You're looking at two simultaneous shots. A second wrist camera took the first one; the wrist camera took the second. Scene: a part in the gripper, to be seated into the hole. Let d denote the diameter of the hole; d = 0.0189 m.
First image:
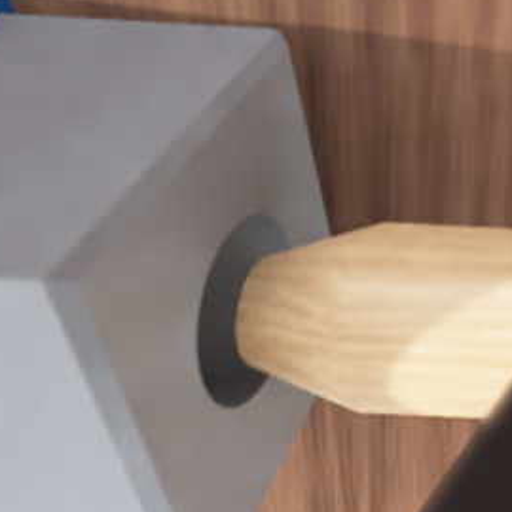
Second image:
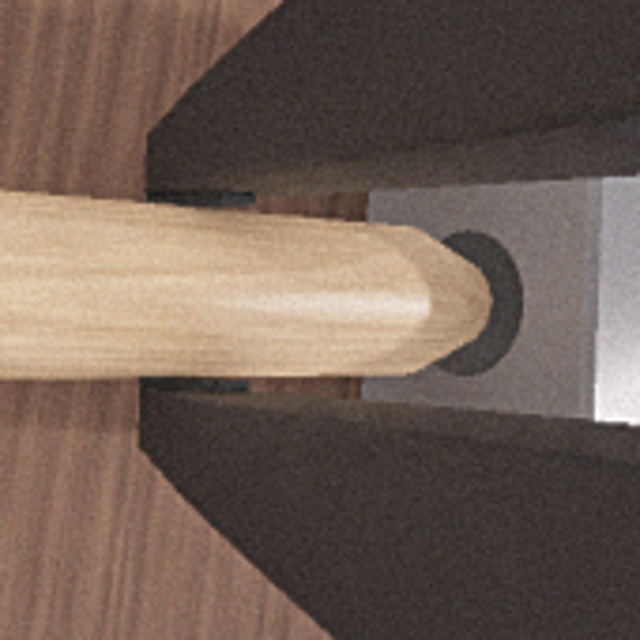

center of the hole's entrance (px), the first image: [249, 308]
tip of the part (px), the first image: [264, 310]
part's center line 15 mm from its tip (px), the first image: [417, 317]
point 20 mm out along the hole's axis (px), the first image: [453, 318]
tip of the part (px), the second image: [457, 302]
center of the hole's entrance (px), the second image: [464, 303]
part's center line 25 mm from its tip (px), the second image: [313, 297]
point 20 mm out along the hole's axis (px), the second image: [352, 298]
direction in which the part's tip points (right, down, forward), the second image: [0.80, 0.01, 0.60]
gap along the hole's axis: 1.4 mm
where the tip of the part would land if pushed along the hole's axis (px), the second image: [465, 303]
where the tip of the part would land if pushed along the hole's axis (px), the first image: [249, 309]
